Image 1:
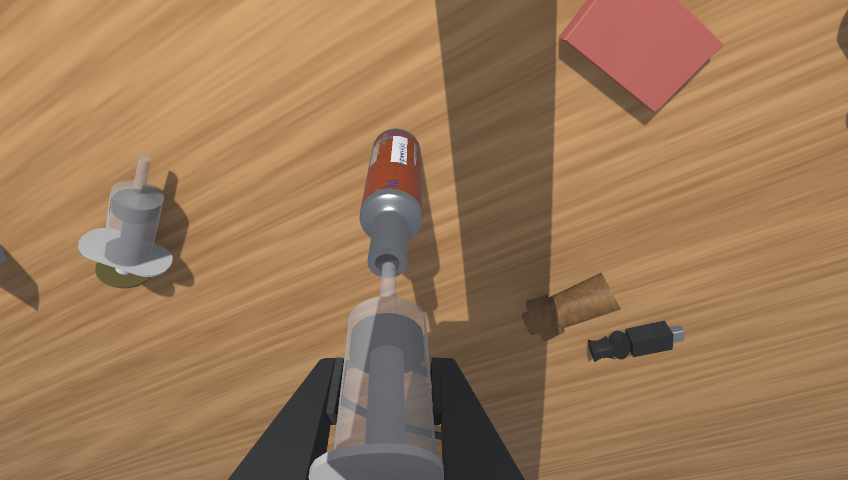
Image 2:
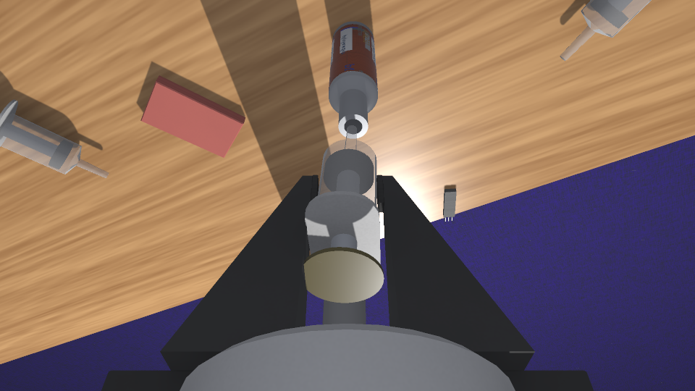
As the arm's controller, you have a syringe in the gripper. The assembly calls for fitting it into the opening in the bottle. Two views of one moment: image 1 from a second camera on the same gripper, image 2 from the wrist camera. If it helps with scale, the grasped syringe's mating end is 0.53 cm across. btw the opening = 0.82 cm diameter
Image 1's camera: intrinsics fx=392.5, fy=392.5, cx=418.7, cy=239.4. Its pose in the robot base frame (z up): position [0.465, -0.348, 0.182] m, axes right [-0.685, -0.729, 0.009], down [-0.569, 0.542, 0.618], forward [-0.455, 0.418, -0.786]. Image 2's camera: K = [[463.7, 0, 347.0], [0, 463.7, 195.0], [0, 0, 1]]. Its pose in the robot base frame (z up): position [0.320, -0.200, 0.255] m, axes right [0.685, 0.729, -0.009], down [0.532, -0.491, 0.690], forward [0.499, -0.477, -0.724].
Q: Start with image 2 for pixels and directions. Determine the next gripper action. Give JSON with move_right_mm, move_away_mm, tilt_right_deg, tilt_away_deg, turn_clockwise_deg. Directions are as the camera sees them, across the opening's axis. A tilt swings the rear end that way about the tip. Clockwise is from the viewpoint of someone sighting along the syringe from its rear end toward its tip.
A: {"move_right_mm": 0.6, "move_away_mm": 0.0, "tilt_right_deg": 2, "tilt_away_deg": 1, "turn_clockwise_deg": 0}
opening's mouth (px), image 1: [387, 263]
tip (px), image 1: [388, 266]
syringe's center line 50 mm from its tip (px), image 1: [385, 415]
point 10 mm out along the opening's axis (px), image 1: [385, 284]
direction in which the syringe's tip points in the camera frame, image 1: [-0.05, -0.63, 0.77]
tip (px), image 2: [351, 129]
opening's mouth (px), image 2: [353, 126]
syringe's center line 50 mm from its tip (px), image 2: [346, 207]
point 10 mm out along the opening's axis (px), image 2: [353, 140]
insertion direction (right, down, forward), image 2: [0.01, -0.69, 0.72]
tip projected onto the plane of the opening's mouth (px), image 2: [351, 126]
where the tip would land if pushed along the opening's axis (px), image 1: [389, 263]
